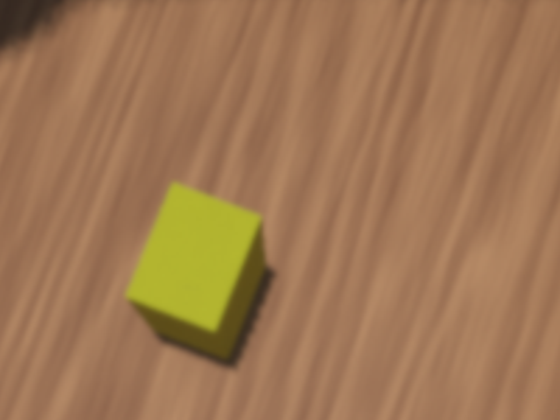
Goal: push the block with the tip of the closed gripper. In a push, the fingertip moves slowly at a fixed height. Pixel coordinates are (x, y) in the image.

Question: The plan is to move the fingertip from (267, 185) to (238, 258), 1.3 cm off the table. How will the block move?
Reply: It slides, and turns clockwise by about 25° (seen from above).
